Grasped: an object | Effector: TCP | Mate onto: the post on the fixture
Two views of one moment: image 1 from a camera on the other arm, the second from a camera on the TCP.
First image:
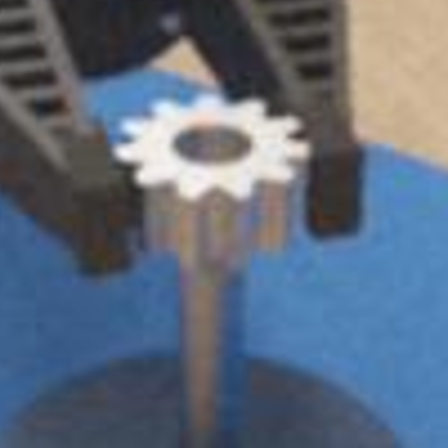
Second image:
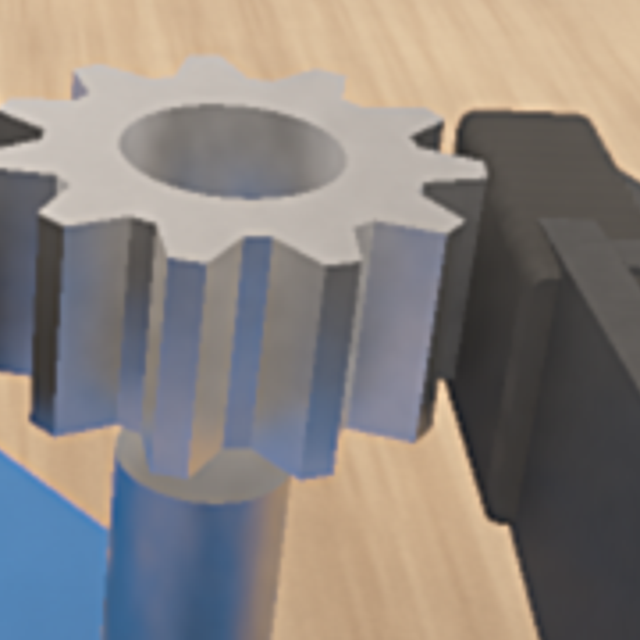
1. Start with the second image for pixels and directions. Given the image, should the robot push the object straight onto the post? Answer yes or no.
Yes. It's lined up and straight, so slide it straight on.
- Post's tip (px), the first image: (211, 256)
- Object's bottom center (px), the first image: (211, 217)
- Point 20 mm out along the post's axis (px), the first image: (212, 157)
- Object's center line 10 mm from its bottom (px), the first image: (212, 167)
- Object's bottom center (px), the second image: (213, 348)
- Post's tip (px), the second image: (203, 452)
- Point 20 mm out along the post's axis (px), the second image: (229, 185)
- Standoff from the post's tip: 8.1 mm
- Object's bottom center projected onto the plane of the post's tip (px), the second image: (203, 452)
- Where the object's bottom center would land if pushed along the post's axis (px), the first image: (211, 256)
